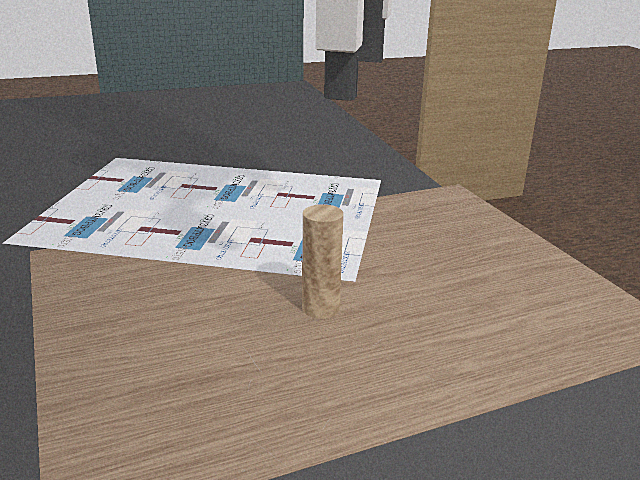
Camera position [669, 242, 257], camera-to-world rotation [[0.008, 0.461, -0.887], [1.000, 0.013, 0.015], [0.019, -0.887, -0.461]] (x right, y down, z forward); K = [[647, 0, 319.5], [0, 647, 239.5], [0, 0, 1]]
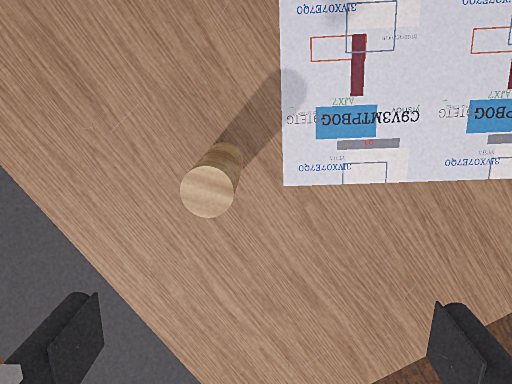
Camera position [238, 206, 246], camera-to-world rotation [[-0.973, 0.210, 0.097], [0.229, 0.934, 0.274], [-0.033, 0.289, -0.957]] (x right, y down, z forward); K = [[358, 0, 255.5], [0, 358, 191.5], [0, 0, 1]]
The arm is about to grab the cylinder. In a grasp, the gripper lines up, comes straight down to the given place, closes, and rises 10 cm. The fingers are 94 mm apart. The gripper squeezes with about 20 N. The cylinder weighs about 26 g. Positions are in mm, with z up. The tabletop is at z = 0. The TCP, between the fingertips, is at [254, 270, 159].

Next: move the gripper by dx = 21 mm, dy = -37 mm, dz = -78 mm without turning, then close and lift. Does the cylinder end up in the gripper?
No
